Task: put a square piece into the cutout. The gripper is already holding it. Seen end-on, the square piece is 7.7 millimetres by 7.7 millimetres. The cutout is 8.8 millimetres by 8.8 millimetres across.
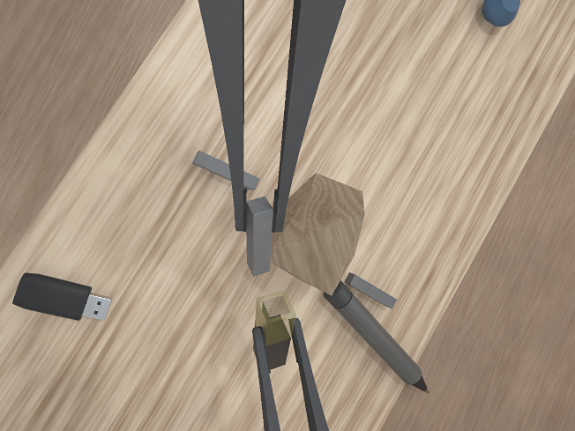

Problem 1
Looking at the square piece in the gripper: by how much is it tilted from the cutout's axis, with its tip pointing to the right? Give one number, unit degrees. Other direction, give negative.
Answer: 1

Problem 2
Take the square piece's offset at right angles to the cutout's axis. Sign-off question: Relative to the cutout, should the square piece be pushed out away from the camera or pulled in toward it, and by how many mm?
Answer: In toward the camera, 14.4 mm

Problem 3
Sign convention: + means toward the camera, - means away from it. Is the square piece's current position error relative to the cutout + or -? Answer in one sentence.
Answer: The error is -.

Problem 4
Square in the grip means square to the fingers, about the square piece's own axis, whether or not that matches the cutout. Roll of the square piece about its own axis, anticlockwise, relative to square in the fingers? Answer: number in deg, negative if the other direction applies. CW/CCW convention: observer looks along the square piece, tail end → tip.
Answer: 24

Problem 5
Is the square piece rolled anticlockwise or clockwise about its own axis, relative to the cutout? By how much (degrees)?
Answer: Anticlockwise, 3°

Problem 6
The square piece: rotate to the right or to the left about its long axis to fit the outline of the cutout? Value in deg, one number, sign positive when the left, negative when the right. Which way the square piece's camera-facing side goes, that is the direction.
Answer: 3

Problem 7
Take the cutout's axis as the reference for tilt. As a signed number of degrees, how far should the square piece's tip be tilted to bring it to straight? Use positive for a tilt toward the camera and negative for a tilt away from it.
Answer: +4°

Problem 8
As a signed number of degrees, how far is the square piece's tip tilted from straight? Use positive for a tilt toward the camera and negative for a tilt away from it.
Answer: -4°

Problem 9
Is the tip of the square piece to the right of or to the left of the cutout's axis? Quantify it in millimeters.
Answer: Left, 9.4 mm

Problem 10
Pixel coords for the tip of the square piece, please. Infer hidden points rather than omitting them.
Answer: (258,267)

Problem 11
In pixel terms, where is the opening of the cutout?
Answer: (276,306)

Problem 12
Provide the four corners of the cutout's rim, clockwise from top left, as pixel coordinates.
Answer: (262,300), (281,294), (289,311), (270,317)

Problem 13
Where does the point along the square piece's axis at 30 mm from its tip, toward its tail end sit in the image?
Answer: (259,222)

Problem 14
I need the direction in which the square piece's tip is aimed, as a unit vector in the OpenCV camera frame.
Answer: [-0.01, 0.68, 0.74]

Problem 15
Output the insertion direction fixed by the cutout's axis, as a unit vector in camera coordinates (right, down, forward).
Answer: [-0.05, 0.72, 0.69]

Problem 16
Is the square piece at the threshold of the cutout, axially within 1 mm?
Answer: No

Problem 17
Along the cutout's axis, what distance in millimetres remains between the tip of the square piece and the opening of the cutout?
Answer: 6.3 mm

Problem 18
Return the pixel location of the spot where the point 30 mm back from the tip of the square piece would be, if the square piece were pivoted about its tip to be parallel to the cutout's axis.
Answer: (261,218)

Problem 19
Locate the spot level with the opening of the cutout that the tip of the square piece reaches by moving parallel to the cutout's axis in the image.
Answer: (257,276)

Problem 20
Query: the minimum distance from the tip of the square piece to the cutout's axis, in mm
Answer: 17.2 mm
